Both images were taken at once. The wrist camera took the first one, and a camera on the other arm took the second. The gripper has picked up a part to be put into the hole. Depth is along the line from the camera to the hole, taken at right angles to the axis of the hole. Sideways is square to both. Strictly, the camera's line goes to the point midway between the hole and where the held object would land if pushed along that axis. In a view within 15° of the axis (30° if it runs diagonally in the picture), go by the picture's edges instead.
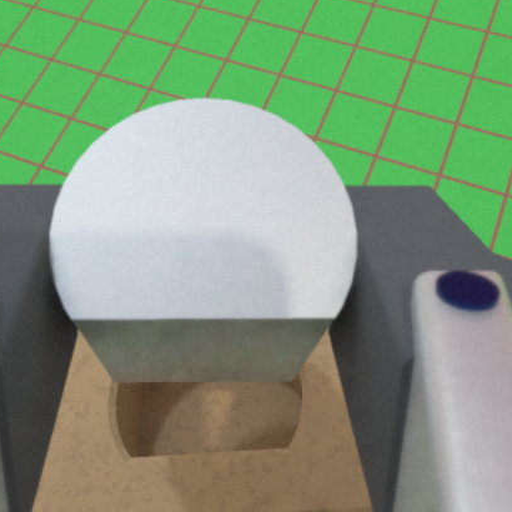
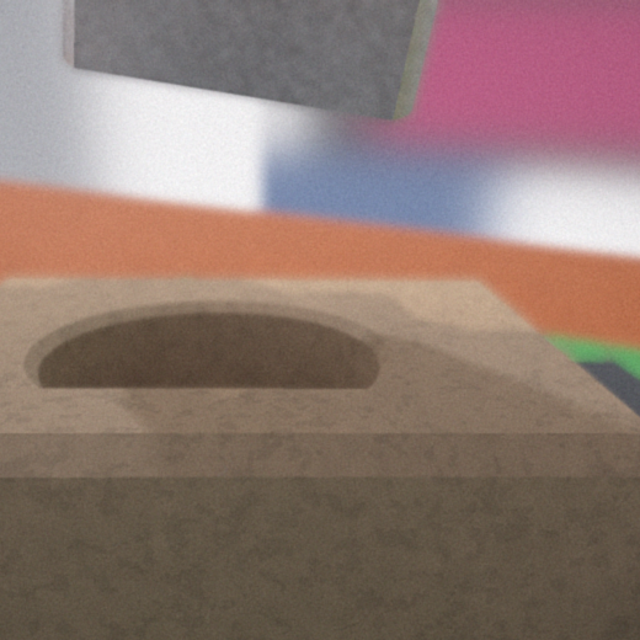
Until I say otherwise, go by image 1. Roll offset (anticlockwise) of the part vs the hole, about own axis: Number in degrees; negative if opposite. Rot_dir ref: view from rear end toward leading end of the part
-1
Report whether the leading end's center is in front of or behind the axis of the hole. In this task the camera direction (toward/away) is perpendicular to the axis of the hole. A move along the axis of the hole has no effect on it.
behind
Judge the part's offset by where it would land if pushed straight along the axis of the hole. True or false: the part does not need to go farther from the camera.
True
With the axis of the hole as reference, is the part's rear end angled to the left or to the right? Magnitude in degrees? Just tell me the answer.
4° right
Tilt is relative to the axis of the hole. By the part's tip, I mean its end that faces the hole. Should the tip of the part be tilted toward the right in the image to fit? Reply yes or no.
yes
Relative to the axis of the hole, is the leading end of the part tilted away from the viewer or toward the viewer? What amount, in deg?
13° away
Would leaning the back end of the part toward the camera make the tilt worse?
Yes
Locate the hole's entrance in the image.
(207, 393)
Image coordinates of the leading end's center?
(204, 319)
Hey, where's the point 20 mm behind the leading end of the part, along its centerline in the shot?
(204, 277)
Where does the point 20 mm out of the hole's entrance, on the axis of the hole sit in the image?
(186, 342)
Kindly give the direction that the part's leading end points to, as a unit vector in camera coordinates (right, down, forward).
[-0.04, 0.43, 0.90]
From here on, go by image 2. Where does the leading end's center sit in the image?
(242, 75)
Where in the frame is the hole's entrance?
(212, 347)
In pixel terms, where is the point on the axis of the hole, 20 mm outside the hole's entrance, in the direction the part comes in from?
(207, 106)
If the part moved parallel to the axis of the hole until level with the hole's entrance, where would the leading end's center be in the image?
(243, 340)
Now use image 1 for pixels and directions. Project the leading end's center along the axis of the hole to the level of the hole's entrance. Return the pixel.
(224, 379)
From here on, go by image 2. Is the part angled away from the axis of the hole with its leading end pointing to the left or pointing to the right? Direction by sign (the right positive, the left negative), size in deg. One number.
-7
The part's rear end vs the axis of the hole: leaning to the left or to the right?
right
